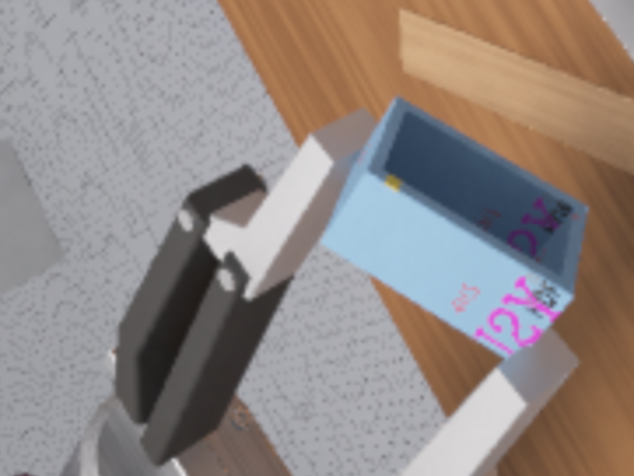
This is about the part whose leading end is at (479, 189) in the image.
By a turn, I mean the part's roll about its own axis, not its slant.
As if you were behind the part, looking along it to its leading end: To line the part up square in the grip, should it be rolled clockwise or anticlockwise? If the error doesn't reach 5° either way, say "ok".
Anticlockwise

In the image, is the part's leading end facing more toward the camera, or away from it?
Toward
